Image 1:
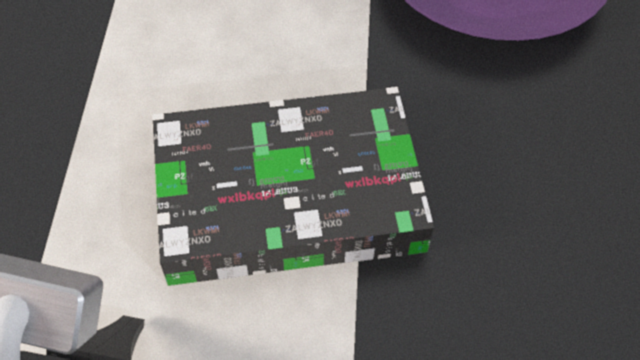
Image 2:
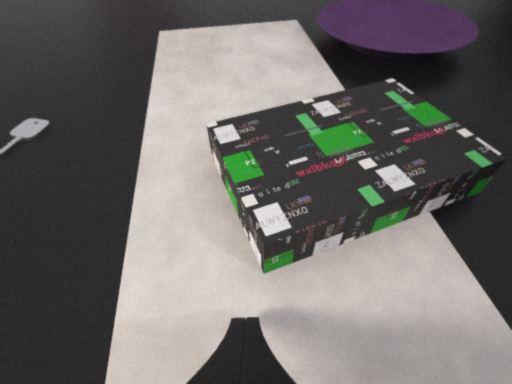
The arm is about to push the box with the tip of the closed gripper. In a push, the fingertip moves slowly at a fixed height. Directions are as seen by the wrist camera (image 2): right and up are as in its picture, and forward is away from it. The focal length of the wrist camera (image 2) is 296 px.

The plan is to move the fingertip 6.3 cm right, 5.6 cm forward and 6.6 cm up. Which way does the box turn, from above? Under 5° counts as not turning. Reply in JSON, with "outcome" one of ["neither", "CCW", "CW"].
{"outcome": "CW"}
